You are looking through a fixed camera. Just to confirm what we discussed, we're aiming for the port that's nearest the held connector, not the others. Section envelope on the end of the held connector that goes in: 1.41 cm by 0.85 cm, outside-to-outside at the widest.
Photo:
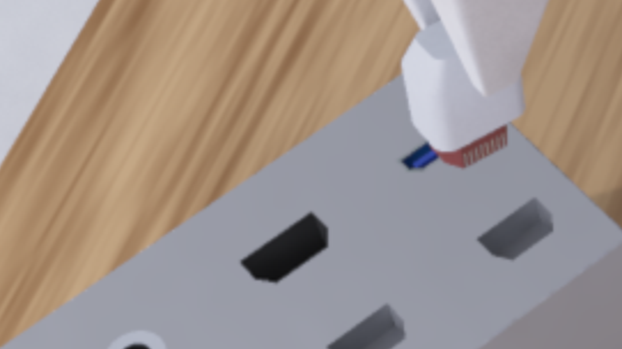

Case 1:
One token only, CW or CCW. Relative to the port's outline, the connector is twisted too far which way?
CW

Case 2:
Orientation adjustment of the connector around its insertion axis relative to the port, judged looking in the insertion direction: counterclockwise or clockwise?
counterclockwise

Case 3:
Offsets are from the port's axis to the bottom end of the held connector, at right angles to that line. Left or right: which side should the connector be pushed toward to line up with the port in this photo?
right

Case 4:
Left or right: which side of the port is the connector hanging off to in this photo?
left

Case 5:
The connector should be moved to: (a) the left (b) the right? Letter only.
b

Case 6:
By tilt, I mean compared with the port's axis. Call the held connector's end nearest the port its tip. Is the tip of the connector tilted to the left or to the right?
The tip is tilted to the left.

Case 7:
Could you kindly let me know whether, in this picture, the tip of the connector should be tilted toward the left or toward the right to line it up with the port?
The tip should be tilted toward the right.

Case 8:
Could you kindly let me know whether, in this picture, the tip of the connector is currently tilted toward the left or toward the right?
The tip is tilted toward the left.

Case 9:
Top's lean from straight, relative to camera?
5.0° away from the camera.

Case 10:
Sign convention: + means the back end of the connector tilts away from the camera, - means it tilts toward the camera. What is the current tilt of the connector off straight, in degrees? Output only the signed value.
+5.0

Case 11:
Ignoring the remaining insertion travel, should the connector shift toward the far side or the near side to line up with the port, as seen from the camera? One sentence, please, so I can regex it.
It should shift toward the near side.

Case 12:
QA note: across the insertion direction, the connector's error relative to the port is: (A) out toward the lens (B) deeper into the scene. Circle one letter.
B
